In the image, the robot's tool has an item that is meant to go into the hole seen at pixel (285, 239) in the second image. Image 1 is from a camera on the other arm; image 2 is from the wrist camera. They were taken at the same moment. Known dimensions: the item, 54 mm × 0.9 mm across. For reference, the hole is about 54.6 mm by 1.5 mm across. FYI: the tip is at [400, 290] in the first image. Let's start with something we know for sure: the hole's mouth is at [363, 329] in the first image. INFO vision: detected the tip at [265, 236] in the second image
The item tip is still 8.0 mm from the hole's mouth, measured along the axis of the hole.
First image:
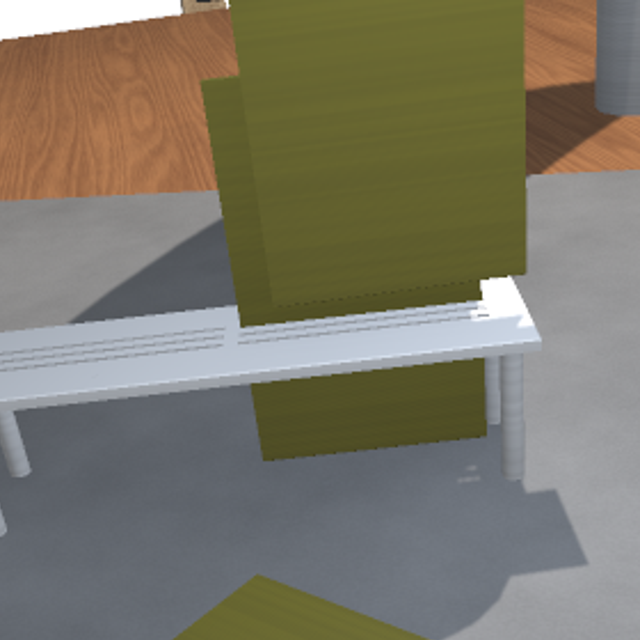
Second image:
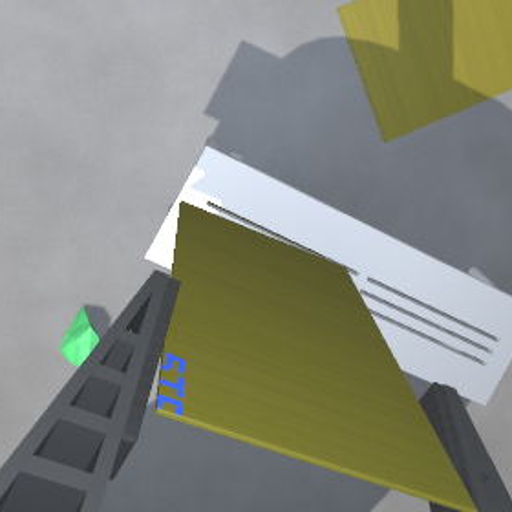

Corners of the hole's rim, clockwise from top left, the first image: [242, 341], [484, 314], [485, 316], [241, 344]
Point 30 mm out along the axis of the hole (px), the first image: [349, 188]
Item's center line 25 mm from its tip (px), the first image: [390, 169]
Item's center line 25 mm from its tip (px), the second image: [276, 275]
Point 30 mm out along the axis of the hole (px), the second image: [301, 286]
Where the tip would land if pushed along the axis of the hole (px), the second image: [262, 225]
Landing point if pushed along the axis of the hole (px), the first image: [403, 326]

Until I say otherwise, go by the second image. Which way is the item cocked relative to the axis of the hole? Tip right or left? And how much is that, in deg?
0 degrees

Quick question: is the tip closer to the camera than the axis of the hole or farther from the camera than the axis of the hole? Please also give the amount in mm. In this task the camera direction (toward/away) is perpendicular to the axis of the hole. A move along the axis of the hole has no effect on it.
7 mm closer

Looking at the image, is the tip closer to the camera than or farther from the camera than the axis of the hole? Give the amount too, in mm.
7 mm closer

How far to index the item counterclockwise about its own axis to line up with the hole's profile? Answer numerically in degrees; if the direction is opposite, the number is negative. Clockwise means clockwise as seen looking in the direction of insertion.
-3

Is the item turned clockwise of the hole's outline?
No.

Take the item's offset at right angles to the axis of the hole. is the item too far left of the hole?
yes

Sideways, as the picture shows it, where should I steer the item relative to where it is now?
Further right
